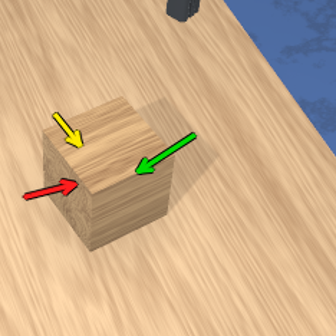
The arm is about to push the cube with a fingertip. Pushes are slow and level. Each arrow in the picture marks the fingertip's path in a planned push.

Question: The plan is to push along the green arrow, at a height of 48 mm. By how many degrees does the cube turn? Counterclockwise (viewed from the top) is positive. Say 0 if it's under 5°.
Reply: -25
